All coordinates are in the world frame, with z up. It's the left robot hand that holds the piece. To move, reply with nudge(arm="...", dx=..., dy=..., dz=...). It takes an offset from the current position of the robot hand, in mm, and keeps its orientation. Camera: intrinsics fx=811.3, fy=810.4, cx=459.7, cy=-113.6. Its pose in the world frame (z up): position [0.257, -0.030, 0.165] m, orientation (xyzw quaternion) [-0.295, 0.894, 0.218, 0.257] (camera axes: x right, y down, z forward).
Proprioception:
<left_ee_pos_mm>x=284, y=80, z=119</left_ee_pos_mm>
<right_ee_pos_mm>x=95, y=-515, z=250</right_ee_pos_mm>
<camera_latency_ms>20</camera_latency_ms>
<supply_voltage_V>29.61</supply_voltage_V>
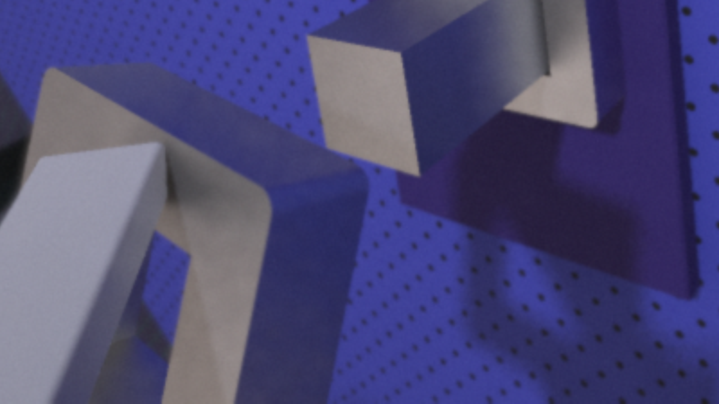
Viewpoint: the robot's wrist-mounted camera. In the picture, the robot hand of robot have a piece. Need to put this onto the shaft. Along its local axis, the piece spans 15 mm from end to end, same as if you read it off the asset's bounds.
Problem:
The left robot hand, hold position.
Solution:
nudge(arm="left", dx=0, dy=0, dz=0)
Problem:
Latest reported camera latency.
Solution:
20 ms
